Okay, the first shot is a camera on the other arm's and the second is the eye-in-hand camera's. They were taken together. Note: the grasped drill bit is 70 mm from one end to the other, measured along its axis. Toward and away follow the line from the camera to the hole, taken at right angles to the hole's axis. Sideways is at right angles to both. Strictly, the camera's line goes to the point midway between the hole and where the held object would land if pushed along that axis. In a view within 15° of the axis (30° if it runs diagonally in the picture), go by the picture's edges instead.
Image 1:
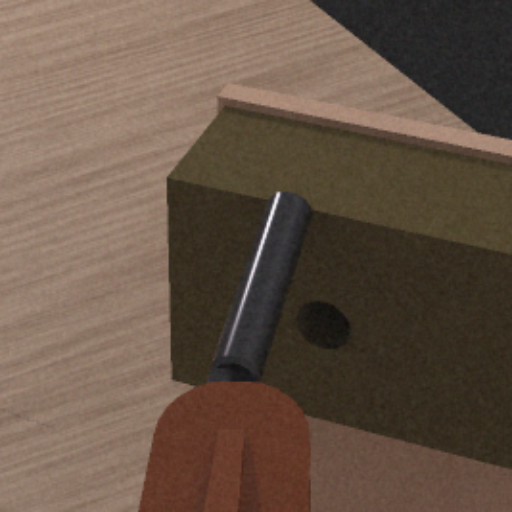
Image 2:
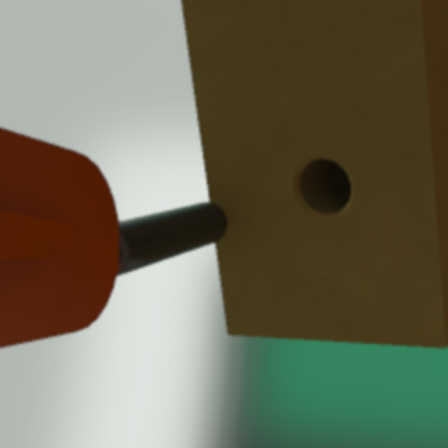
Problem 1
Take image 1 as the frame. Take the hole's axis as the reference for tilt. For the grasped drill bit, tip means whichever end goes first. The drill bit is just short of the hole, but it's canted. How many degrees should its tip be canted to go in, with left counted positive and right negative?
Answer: -12°
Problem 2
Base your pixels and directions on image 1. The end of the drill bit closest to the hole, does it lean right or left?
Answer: It leans left.
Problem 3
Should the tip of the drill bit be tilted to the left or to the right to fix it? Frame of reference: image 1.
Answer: The tip should be tilted to the right.
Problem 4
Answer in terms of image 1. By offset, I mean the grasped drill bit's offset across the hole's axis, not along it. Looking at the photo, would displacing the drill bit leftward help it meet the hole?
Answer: No
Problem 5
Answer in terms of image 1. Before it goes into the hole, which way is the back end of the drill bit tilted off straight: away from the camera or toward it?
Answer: The back end is tilted 4° away from the camera.
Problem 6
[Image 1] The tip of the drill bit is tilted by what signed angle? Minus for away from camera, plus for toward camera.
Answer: +4°
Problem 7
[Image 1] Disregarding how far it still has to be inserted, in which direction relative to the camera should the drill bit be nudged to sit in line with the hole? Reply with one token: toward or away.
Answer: away
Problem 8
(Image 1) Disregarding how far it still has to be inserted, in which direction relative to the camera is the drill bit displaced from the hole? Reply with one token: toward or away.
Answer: toward
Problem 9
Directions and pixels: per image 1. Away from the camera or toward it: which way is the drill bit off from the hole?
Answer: toward
